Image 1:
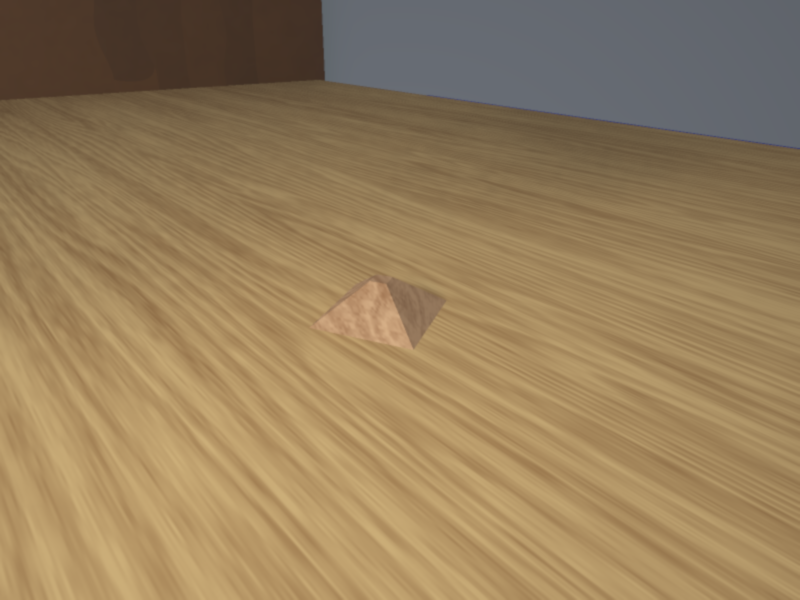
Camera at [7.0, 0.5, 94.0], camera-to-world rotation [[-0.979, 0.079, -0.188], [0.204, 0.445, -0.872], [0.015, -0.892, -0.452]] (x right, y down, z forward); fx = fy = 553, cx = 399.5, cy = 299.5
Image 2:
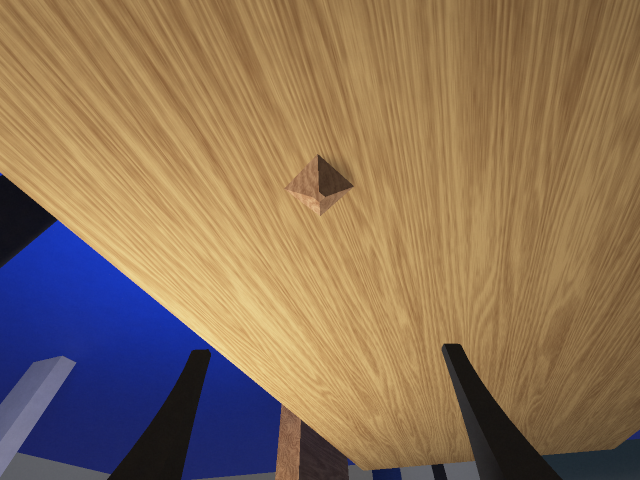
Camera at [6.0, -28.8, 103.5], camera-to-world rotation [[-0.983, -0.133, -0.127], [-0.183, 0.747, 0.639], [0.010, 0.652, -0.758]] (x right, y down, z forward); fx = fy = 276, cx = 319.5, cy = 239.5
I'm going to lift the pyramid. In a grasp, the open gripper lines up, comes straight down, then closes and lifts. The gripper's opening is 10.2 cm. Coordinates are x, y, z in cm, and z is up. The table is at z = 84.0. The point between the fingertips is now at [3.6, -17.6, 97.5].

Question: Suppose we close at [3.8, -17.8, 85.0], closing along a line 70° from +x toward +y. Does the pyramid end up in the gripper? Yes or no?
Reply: No
